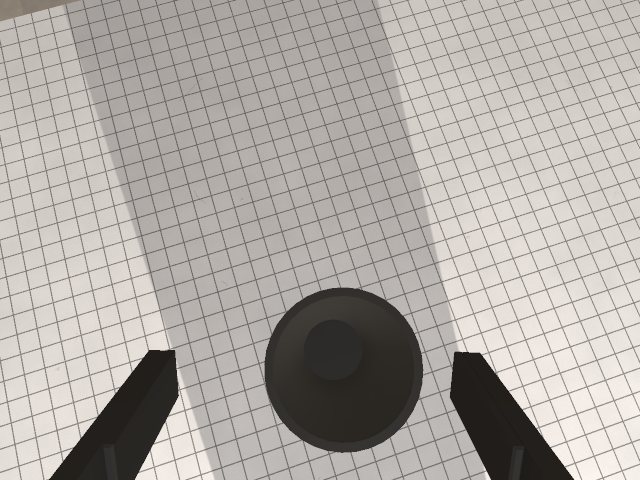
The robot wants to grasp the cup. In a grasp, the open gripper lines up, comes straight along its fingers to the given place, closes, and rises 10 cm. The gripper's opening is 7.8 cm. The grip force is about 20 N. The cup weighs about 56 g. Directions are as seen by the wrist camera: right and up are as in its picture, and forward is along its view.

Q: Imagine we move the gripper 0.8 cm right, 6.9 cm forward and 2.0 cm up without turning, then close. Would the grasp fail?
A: Yes.

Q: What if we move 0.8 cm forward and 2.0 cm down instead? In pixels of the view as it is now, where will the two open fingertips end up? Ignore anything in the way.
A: [186, 429] and [443, 430]

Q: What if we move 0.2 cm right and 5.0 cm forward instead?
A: [225, 333] and [418, 335]

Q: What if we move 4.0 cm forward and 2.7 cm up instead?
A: [213, 267] and [418, 269]

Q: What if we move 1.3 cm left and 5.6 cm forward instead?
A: [191, 330] and [378, 331]

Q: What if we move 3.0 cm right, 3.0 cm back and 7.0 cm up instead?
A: [270, 86] and [636, 90]

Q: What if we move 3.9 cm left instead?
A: [39, 372] and [313, 374]

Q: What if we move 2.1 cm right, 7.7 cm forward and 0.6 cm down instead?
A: [277, 332] and [444, 333]
